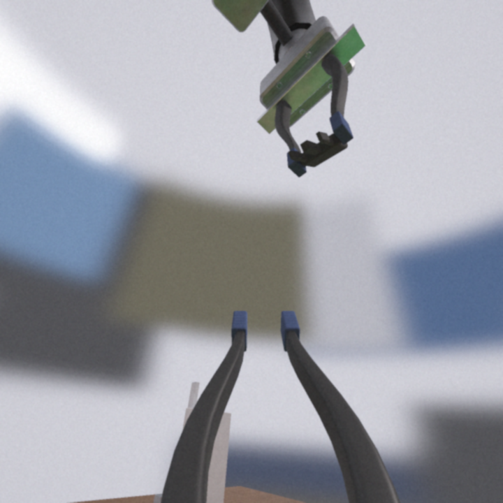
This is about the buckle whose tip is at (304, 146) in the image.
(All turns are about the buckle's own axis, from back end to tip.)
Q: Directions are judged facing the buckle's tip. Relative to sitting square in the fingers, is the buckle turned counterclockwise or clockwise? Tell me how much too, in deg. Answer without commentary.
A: Clockwise, 6 degrees

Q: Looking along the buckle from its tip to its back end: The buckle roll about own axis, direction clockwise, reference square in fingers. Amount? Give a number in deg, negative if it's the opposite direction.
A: 6
